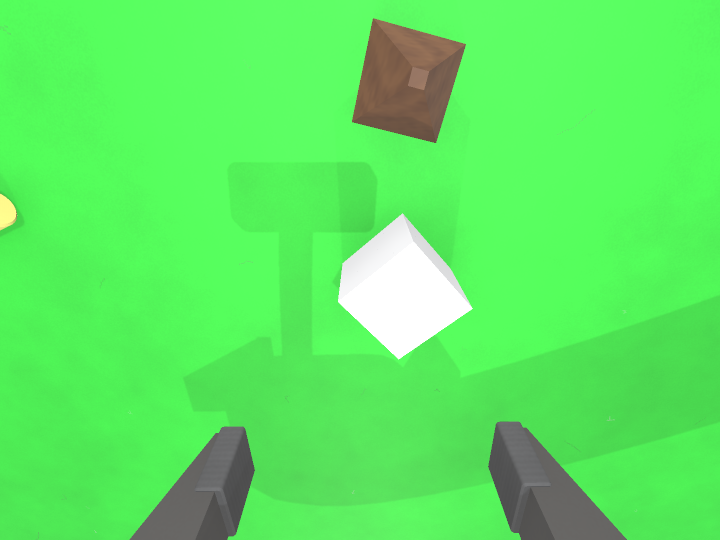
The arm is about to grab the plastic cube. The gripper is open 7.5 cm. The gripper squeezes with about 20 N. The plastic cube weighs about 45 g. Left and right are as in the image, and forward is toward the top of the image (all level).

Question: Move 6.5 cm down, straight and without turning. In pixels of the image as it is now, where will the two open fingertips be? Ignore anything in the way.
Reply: [289, 330] and [446, 326]

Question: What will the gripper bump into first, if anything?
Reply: Nothing
